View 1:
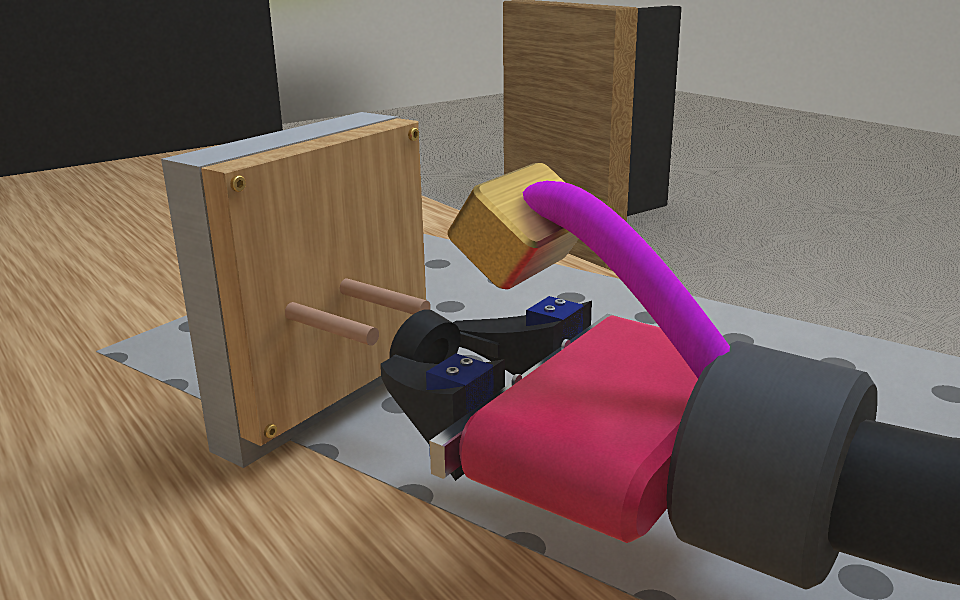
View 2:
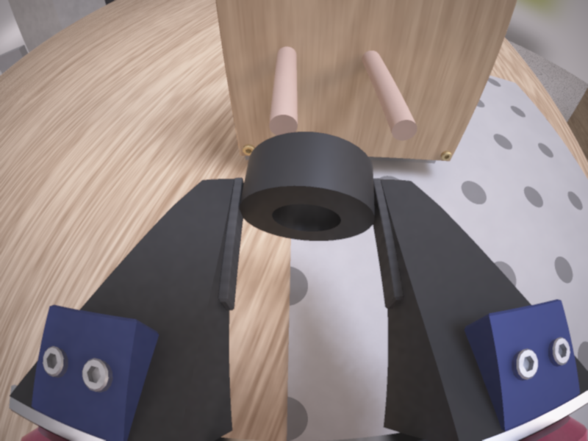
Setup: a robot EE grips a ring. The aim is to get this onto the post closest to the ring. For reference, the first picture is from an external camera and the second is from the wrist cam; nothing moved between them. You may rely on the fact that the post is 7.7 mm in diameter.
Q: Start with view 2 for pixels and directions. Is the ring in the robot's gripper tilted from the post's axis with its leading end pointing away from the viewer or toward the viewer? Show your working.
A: If it were straight, the ring would be seen about 46° from end-on
It's seen about 58° from end-on
Its rear end leans 58 - 46 = 12° away from the viewer, so its leading end points toward the viewer
Answer: Toward
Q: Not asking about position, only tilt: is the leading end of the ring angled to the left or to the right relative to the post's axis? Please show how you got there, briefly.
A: Leading end at (310, 170)
10 mm back along its center line: (307, 209)
If it were straight, that would be at (312, 205)
The difference has a component of 4.5 px to the left
At about 4.69 px/mm, that's 4.5 / 4.69 = 1.0 mm
Its rear end leans asin(1.0 / 10) = 6° that way, so its leading end points to the right
Answer: Right
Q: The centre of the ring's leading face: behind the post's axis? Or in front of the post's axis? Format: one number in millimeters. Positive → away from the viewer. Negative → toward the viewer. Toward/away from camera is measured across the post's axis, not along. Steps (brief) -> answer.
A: View 2: leading end at (310, 170), post at (283, 126)
View 1: leading end at (414, 340), post at (372, 336)
Let g be the gap along the axis, d the offset away from view 2's camera, and s the offset to the right in view 2
s ≈ 6.7 mm
In view 2 it looks 10.0 mm out along the axis: 0.61 g + 0.79 d - 0.05 s = 10.0
In view 1 it looks -3.6 mm across the axis (down is positive): 0.83 d - 0.55 s = -3.6
Solving: g = 16.8 mm, d = 0.1 mm
Answer: 0.1
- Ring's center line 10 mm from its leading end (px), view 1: (432, 351)
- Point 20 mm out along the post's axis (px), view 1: (409, 348)
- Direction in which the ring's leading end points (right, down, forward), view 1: [-0.74, -0.43, 0.51]
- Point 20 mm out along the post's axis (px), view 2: (281, 180)
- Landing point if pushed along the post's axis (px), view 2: (307, 126)
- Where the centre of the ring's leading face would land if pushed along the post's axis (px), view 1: (383, 331)
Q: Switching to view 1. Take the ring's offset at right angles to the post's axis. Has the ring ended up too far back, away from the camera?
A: Yes
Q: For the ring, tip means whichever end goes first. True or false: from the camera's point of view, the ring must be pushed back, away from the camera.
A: False
